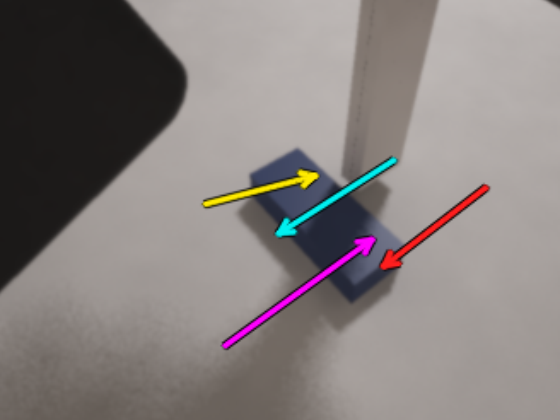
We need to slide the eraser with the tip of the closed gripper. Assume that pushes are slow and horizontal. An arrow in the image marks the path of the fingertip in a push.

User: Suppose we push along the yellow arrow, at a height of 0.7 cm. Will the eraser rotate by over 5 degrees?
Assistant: Yes.
